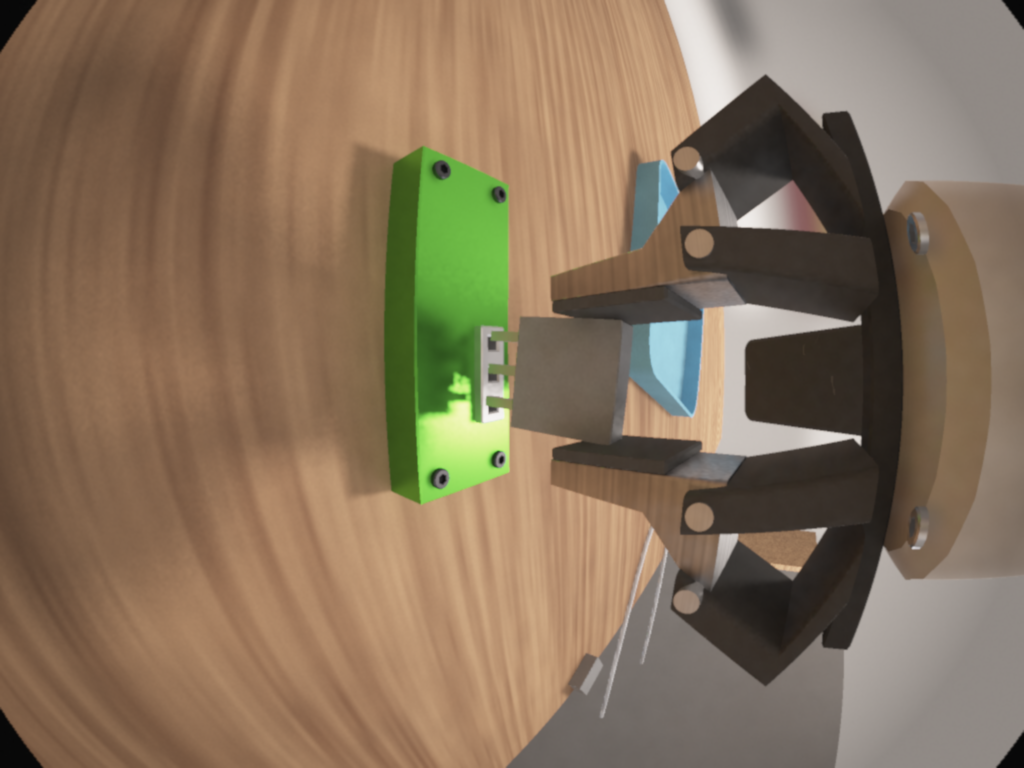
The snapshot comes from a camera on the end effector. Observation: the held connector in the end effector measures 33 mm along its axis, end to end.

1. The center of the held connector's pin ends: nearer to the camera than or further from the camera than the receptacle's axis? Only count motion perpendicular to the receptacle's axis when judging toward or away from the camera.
nearer
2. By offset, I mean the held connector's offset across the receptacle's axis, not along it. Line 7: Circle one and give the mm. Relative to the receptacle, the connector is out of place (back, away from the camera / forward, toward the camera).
Forward, toward the camera, 3.5 mm
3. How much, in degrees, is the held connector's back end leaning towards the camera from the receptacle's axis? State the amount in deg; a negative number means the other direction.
-6.1
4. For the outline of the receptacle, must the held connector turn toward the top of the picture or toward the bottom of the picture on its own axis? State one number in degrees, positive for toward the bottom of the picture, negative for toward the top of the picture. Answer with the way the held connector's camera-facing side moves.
3.4
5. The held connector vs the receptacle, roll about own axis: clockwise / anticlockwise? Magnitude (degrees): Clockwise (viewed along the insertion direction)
3.4° clockwise
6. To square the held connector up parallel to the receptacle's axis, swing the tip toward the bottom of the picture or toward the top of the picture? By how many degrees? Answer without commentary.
3.5° down
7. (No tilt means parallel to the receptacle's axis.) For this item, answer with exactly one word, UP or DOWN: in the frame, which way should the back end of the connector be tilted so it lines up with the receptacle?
UP
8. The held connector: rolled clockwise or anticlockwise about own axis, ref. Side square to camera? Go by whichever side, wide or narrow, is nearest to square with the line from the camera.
anticlockwise
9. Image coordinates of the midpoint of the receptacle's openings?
(493, 374)
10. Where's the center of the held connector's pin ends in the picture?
(491, 368)
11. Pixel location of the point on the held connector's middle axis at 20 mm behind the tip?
(564, 376)
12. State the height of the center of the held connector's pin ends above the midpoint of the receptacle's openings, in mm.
2.1
